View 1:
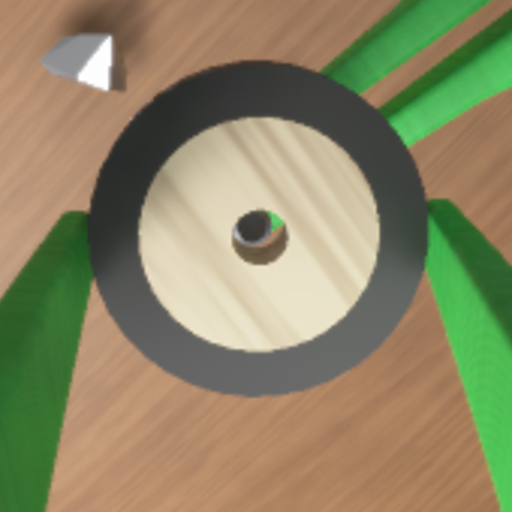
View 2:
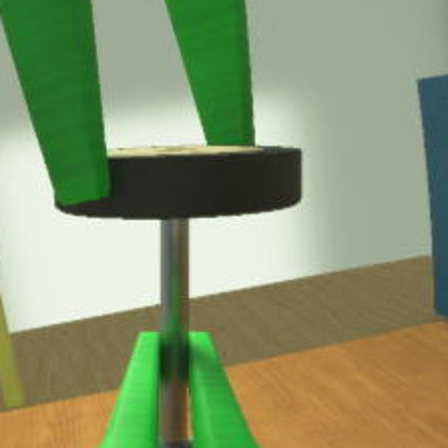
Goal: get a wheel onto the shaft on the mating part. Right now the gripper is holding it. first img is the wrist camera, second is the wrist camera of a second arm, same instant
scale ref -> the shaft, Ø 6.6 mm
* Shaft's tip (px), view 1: (252, 227)
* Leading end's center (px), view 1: (256, 221)
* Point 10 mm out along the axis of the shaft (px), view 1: (253, 241)
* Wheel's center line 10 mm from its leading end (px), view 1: (259, 236)
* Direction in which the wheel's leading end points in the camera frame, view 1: [-0.03, -0.24, 0.97]
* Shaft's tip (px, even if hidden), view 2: (175, 205)
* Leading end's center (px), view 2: (178, 201)
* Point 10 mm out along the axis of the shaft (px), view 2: (175, 159)
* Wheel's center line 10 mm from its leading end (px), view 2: (176, 154)
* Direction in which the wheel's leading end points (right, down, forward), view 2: [0.04, 0.94, 0.34]
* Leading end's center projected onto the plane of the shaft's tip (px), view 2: (178, 206)
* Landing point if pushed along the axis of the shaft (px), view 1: (256, 220)

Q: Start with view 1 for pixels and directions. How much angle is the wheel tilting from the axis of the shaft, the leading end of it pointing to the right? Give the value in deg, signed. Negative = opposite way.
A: -2

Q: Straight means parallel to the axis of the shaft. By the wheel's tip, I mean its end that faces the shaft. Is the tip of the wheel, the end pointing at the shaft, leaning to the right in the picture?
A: No

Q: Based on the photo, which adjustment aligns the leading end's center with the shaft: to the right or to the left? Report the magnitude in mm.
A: 0.7 mm left

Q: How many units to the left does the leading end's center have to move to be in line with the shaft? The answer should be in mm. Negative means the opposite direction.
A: +0.7

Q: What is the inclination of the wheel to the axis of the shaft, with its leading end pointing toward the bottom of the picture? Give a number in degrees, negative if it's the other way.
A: -1

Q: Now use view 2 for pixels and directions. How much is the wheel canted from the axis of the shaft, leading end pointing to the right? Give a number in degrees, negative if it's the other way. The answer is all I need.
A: +2
